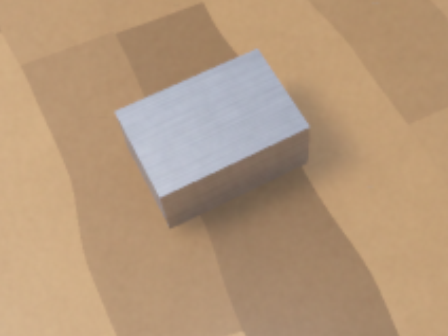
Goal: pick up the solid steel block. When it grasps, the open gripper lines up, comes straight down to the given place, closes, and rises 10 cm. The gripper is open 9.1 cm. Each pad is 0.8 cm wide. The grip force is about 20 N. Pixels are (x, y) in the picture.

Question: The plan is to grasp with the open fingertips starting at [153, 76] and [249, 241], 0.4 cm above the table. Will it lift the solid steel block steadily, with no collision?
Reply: Yes
